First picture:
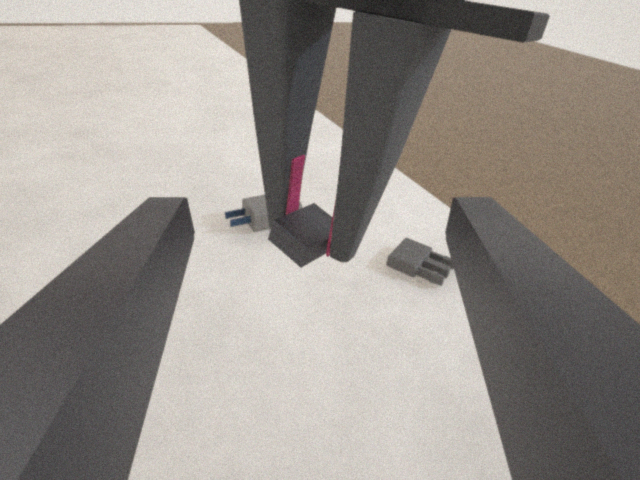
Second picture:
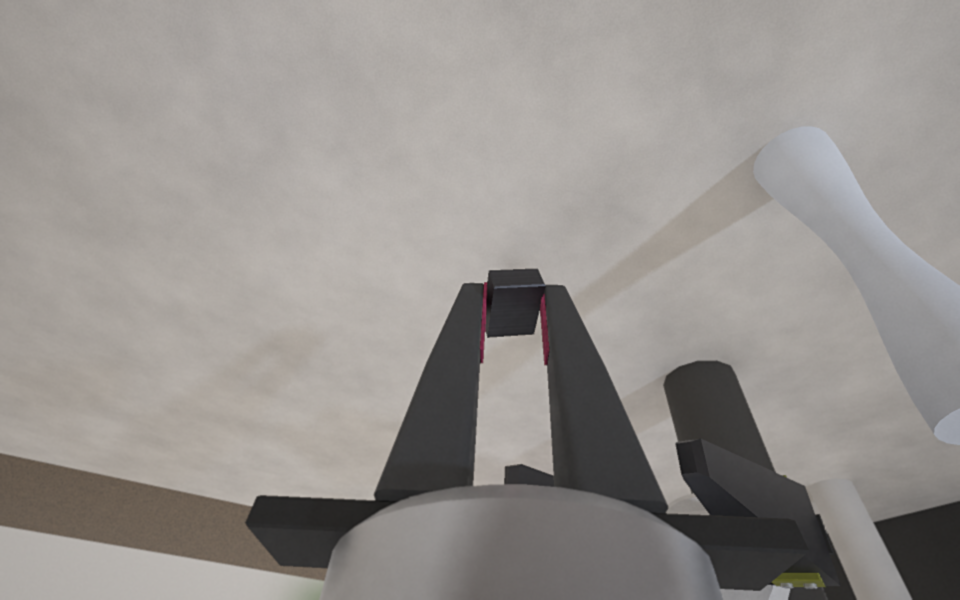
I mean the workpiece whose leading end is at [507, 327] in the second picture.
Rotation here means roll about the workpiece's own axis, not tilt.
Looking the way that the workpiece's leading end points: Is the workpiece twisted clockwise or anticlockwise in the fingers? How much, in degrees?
anticlockwise, 13°
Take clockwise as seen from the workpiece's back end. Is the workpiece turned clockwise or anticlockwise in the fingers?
anticlockwise
